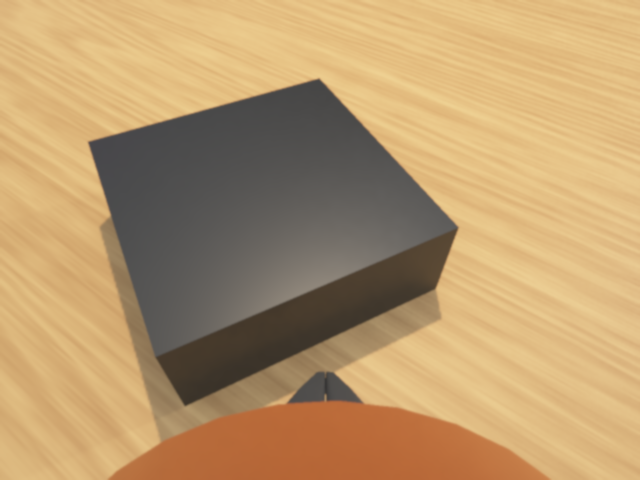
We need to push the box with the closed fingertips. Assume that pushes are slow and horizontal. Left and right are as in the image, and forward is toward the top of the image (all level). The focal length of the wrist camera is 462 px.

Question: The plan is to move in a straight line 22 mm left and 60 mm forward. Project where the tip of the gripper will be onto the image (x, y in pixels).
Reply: (273, 243)

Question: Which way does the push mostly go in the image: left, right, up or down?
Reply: up

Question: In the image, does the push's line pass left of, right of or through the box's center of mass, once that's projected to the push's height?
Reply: Through it

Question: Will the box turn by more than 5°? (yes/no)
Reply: no

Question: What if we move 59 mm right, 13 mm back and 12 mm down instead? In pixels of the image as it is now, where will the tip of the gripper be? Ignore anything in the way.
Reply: (491, 427)

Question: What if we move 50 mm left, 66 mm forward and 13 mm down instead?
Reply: (216, 250)

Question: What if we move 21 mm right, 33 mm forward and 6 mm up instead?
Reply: (379, 287)
